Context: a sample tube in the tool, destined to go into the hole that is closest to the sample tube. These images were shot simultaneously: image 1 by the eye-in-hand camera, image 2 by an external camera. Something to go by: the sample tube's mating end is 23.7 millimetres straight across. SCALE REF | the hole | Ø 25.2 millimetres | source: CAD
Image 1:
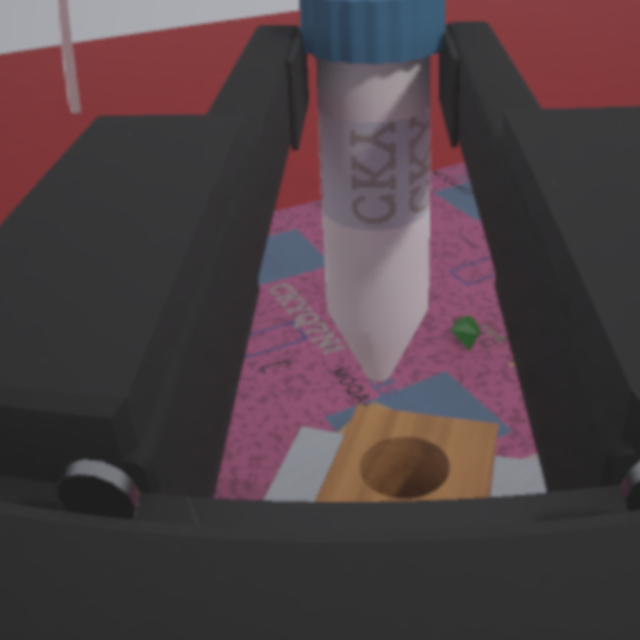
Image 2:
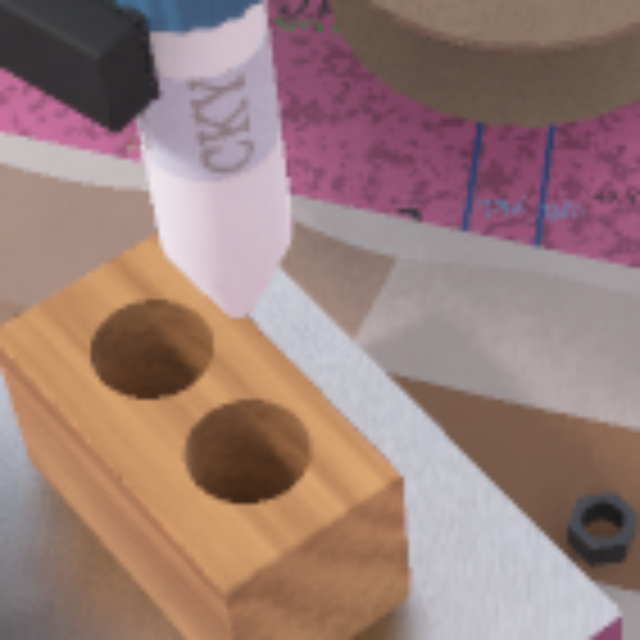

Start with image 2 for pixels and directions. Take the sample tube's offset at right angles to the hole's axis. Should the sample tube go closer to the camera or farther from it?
Closer
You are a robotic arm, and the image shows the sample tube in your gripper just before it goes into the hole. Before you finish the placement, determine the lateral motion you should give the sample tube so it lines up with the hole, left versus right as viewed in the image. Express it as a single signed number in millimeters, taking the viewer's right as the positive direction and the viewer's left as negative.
-2.9 mm
